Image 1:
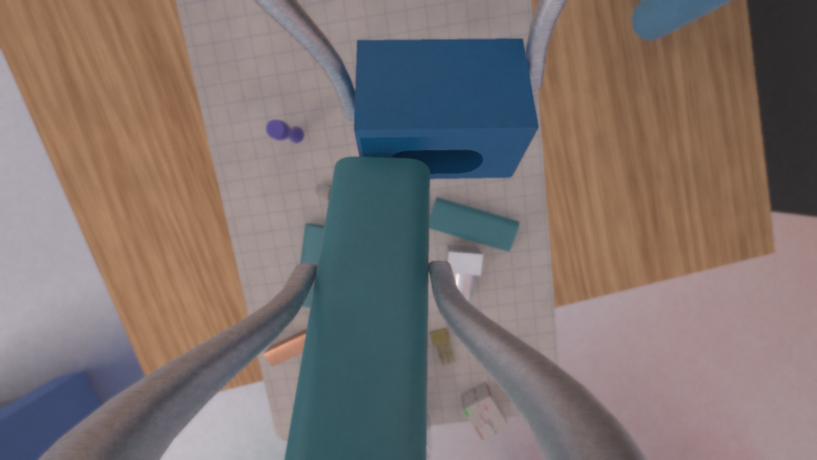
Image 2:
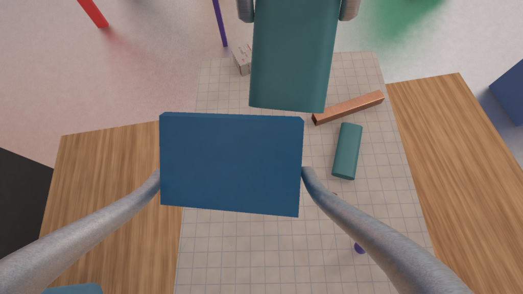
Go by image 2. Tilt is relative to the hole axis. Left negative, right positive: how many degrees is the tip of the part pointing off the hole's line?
-2.5°

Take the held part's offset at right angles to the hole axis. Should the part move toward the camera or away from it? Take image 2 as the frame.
away

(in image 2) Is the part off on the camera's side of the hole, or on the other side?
the camera's side

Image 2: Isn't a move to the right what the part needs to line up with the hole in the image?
No

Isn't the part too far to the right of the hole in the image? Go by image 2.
Yes

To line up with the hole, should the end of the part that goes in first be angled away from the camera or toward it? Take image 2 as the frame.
toward

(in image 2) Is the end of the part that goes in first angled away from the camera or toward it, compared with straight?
away
